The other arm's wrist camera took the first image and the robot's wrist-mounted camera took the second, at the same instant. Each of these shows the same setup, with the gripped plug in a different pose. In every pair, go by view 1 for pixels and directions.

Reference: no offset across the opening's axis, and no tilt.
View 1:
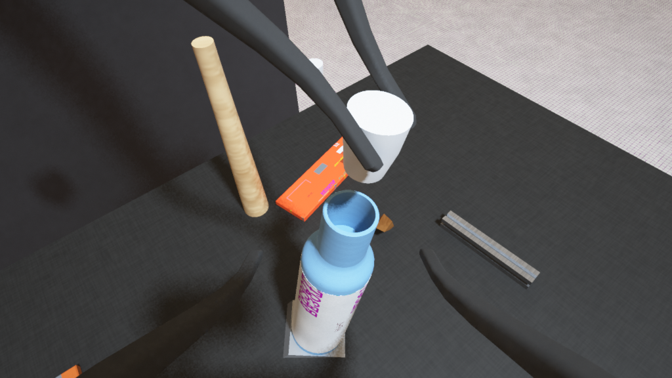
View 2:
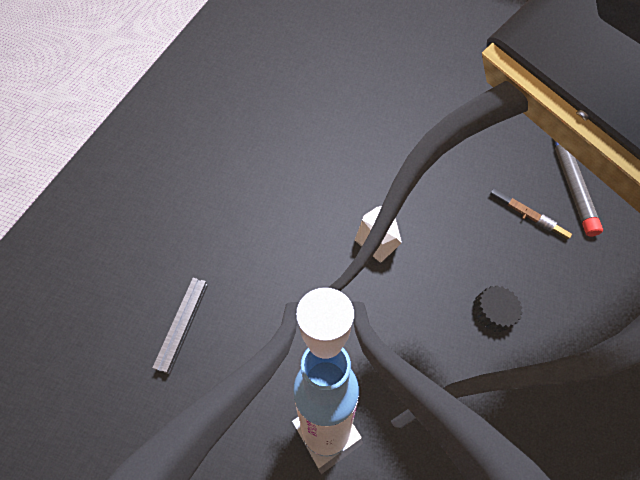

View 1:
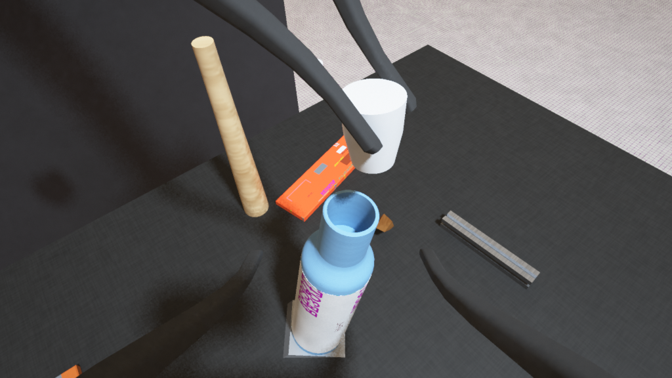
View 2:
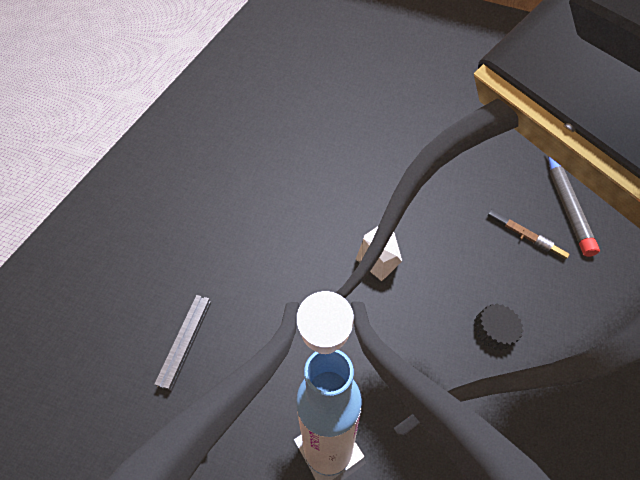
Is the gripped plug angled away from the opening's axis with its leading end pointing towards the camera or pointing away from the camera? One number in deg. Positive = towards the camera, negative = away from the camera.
4
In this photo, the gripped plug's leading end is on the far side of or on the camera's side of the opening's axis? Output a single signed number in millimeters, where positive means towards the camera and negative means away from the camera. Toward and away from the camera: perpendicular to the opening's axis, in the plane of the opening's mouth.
-1
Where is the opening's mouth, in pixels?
[351, 211]
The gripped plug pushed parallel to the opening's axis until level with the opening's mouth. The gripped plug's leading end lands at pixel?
[356, 210]
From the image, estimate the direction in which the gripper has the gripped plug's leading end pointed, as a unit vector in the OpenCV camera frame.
[0.07, 0.71, 0.70]
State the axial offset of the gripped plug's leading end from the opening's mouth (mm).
28 mm

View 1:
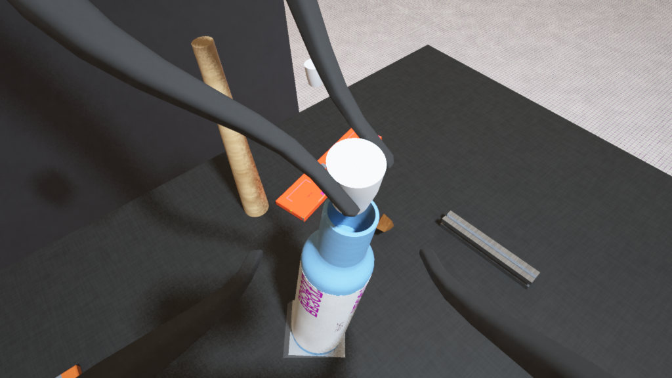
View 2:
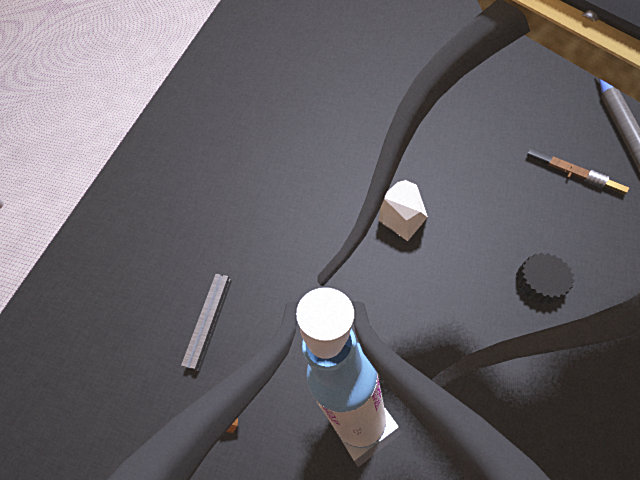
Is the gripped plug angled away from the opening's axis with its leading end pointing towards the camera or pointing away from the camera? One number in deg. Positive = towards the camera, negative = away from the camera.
-9
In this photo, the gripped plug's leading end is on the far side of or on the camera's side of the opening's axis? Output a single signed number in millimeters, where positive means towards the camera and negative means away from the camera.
-1
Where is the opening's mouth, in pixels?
[351, 211]
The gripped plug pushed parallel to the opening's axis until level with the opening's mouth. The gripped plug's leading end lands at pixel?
[347, 209]
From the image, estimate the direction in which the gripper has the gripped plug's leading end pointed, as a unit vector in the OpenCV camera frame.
[-0.04, 0.51, 0.86]
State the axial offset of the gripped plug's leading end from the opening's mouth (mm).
6 mm
